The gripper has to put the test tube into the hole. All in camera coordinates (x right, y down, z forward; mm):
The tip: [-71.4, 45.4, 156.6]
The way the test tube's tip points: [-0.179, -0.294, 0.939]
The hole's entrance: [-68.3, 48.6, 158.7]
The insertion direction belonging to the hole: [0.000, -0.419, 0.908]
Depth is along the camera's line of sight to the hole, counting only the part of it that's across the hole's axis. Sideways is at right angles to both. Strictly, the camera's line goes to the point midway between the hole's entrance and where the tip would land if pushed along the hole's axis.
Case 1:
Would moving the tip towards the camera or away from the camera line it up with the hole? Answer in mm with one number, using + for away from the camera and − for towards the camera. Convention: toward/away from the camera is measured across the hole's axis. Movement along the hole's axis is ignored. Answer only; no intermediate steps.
2
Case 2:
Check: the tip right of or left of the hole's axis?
left
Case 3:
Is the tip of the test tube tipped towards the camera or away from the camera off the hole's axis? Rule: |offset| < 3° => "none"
away
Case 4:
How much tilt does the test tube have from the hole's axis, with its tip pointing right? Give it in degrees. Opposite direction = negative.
-5
